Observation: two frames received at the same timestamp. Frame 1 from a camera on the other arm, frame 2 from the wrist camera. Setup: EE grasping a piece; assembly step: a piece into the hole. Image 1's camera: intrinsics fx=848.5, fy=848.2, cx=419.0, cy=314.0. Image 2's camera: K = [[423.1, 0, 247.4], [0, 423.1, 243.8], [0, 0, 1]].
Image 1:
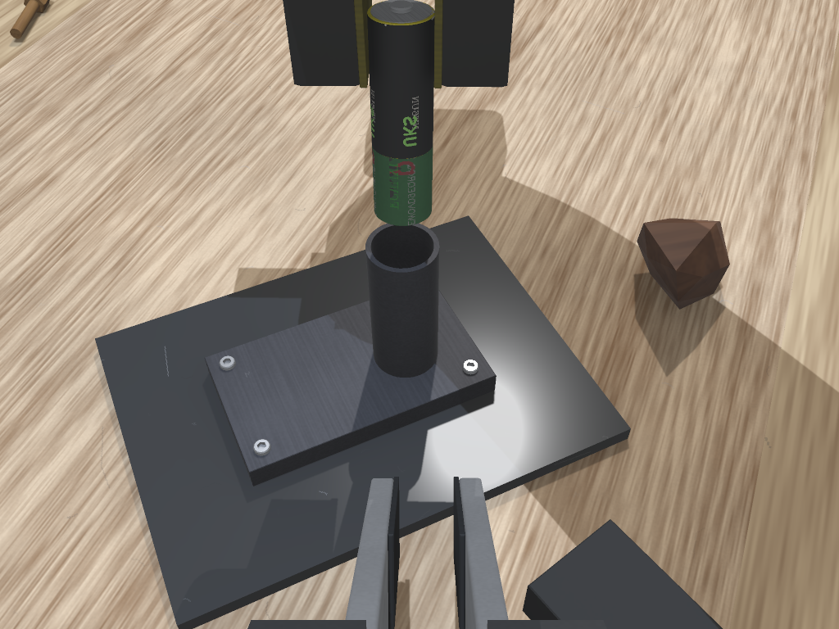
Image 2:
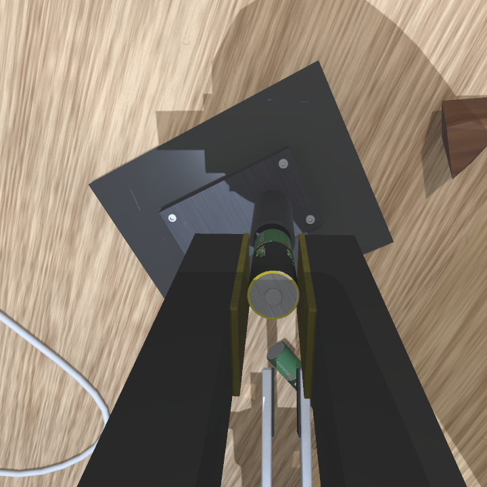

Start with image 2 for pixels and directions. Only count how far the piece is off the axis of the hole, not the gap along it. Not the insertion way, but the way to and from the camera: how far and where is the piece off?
2.2 mm too close to the camera
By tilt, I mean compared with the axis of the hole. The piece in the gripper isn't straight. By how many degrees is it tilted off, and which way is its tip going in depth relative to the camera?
8°, tip away from the camera
